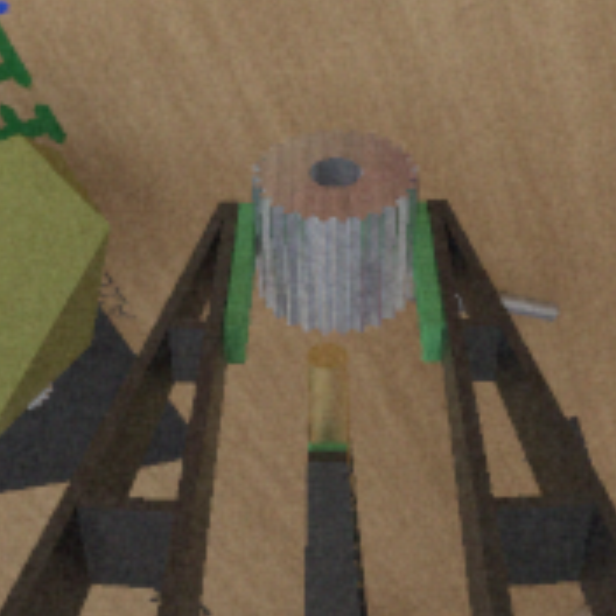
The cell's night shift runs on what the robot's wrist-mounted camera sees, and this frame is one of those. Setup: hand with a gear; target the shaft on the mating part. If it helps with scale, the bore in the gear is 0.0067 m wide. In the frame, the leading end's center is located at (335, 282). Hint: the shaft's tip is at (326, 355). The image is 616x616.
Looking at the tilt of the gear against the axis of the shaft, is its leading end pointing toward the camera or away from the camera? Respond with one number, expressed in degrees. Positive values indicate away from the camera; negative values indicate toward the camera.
6
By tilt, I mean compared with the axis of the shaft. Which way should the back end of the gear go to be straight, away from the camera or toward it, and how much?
Away from the camera, 6 degrees.
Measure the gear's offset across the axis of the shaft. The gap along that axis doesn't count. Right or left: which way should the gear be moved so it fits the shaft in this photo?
left
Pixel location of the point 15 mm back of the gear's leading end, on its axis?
(335, 193)
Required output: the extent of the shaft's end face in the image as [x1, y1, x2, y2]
[305, 343, 348, 368]
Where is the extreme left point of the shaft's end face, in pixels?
(305, 356)
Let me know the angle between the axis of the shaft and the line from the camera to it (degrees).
52°
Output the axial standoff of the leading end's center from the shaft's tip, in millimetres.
12.4 mm
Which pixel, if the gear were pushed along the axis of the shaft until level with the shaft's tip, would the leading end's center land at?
(337, 354)
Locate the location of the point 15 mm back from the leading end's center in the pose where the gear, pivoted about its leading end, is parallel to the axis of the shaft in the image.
(333, 187)
